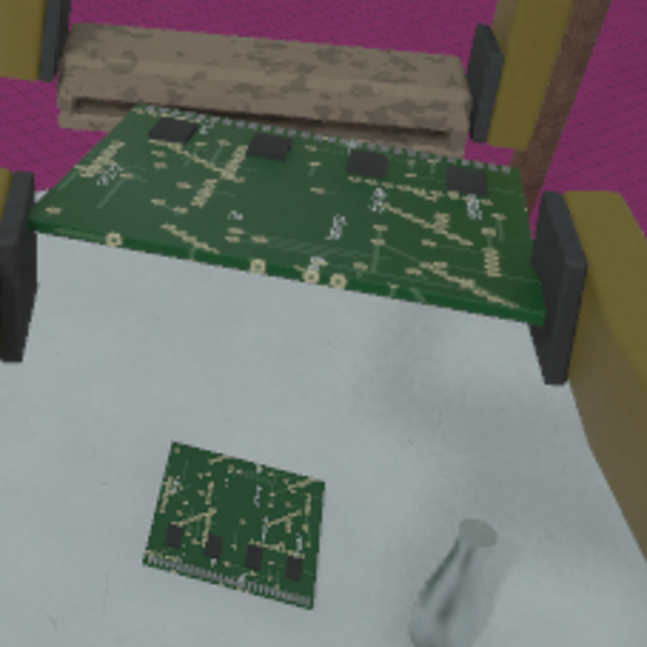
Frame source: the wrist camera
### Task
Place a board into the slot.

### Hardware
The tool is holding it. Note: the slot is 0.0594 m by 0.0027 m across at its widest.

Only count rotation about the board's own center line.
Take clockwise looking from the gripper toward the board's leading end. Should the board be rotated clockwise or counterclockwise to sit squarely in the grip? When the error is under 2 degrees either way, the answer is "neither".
counterclockwise
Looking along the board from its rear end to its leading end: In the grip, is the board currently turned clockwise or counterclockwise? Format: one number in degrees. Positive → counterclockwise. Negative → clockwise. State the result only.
-6
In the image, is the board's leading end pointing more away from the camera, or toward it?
away
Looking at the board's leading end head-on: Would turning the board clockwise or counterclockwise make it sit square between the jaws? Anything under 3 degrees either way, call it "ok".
clockwise
